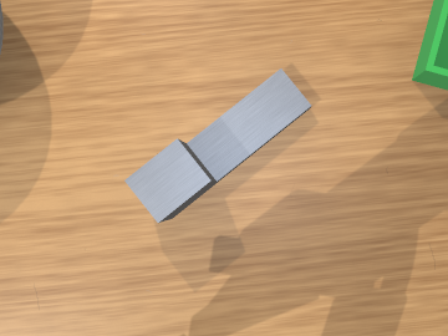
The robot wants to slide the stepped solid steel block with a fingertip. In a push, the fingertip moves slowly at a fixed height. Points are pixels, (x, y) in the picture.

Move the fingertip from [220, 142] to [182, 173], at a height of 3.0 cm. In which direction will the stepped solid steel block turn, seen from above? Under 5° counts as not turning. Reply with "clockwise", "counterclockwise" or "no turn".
no turn
